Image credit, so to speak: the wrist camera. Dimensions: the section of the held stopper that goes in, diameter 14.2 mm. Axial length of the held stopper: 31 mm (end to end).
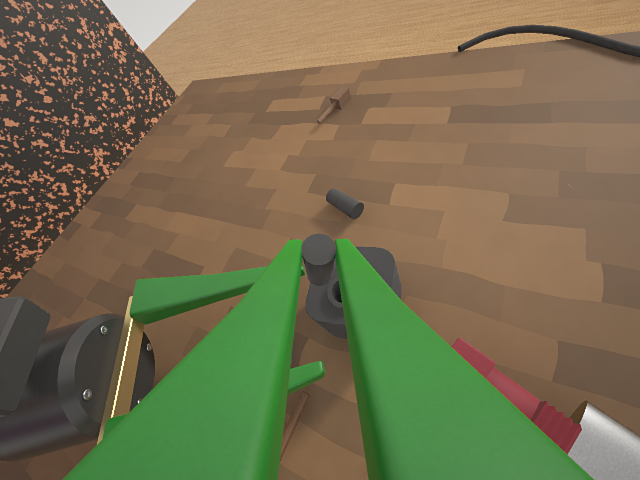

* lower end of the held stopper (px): [319, 273]
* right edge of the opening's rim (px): [356, 288]
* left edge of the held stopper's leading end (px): [306, 274]
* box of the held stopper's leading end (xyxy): [307, 262, 331, 285]
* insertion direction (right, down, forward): [0.32, 0.50, 0.80]
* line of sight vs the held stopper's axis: 19.9 deg
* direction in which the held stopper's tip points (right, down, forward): [0.01, 0.45, 0.89]
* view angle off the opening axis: 25.8 deg
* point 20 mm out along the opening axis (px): [334, 276]
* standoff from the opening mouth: 18 mm
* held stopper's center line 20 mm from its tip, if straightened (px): [305, 256]
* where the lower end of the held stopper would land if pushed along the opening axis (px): [329, 286]
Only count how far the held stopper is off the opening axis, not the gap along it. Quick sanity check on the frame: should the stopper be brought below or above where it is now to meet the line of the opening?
Below
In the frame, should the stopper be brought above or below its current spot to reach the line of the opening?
Below
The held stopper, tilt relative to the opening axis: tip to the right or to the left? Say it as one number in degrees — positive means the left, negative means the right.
+18.3
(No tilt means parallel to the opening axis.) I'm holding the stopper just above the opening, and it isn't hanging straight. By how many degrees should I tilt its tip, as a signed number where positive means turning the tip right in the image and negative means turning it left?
18.3°
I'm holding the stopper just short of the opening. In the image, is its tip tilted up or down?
Up
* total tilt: 19.1 deg
